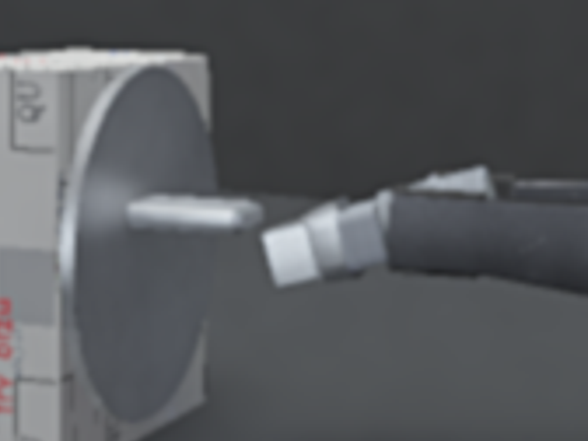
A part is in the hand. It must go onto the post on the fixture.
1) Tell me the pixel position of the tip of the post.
(251, 218)

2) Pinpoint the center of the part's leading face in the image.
(280, 255)

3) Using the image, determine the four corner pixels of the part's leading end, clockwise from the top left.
(262, 234), (283, 224), (297, 276), (277, 289)

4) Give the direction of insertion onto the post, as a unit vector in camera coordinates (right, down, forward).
[-0.94, -0.09, 0.32]

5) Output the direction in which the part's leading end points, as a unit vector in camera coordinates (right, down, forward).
[-0.95, 0.23, 0.21]

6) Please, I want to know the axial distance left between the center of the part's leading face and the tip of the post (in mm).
9.5 mm

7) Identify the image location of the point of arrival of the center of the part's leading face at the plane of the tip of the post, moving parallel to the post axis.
(250, 253)

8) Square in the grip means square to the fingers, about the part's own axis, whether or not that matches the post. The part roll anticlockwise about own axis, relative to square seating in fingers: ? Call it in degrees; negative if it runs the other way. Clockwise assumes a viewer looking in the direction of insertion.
0

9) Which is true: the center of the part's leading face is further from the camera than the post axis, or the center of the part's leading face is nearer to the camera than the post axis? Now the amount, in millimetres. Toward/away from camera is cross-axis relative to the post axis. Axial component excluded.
Hard to tell from this view: somewhere between 3.0 mm nearer and 10.0 mm further. A closer look or another angle would help.

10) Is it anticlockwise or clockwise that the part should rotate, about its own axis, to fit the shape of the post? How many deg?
Anticlockwise, 1°

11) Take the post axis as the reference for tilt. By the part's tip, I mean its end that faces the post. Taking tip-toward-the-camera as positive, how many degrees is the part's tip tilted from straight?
7 degrees

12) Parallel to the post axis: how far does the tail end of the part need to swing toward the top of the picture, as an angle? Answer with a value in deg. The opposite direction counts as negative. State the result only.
-18

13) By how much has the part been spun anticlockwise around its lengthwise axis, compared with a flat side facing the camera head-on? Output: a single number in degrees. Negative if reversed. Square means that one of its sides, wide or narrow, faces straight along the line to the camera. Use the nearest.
3
